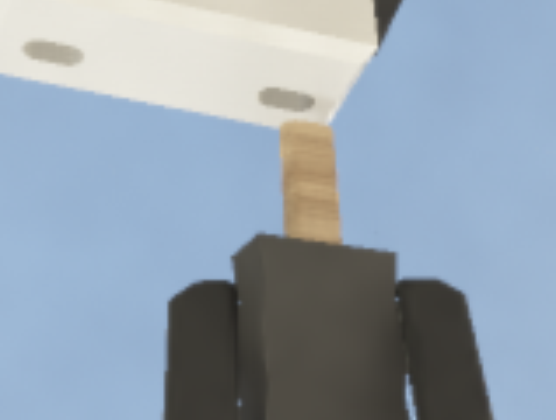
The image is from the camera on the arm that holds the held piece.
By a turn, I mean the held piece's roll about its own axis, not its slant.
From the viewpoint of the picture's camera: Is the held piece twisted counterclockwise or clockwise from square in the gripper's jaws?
clockwise

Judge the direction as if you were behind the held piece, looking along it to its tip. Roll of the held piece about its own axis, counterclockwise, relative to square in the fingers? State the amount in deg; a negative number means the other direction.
-23

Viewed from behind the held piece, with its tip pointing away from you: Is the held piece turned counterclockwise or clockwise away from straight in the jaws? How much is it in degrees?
clockwise, 23°

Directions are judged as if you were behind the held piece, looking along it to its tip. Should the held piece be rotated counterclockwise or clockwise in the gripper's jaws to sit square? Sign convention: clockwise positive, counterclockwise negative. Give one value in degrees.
-23
